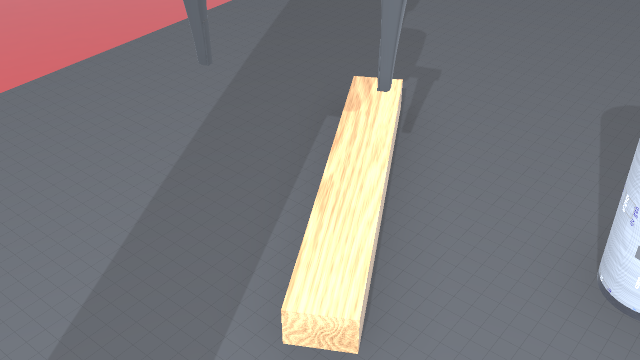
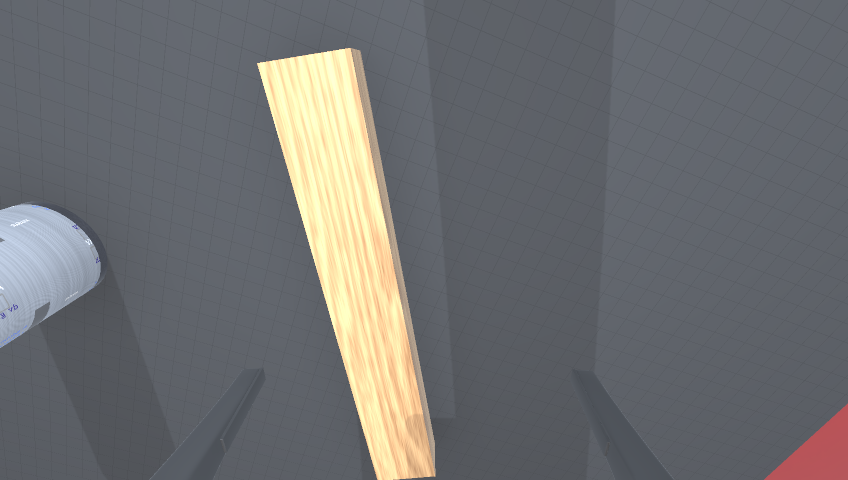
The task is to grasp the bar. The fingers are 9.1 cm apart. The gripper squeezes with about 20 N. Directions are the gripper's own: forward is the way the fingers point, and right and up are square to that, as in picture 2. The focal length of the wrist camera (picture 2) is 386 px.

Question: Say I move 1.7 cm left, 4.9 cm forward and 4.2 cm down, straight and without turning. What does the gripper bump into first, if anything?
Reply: Nothing
